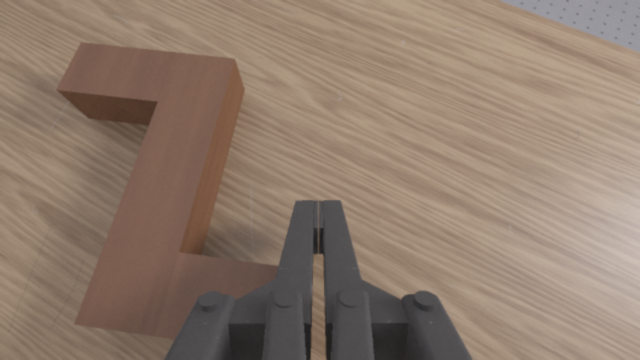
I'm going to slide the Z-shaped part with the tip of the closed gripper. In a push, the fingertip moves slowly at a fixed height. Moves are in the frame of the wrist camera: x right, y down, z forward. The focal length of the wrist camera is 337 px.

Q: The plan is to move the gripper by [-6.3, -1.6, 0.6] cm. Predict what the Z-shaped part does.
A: It slides along with almost no turn.

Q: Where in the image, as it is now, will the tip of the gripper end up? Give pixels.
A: [155, 168]

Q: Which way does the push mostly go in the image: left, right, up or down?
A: left

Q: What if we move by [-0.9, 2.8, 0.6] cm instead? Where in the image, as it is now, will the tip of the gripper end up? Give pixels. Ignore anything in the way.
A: [293, 284]

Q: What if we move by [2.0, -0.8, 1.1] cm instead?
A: [369, 189]
